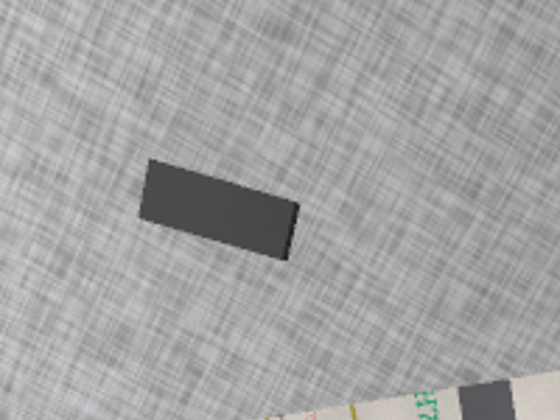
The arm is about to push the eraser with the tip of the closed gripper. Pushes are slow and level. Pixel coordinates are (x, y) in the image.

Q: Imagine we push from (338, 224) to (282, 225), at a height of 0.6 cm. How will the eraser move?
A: It slides along with almost no turn.
